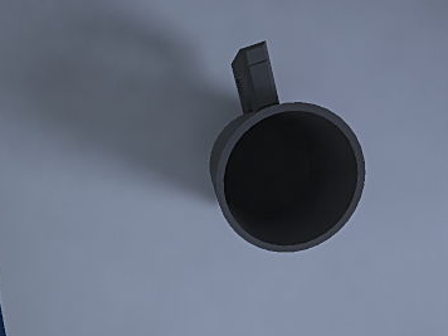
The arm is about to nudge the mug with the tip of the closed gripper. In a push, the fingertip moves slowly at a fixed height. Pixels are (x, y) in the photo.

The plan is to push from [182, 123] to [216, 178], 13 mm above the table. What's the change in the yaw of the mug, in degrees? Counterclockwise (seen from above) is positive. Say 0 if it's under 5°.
30
